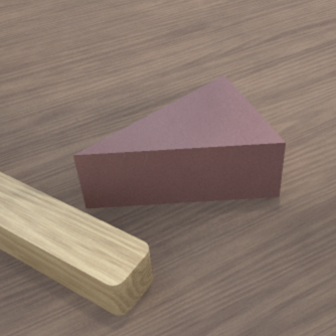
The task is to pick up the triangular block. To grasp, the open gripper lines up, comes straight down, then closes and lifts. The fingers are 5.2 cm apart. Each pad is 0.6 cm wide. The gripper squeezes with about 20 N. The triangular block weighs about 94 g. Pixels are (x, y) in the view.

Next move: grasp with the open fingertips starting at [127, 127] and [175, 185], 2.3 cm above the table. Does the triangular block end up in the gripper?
Yes
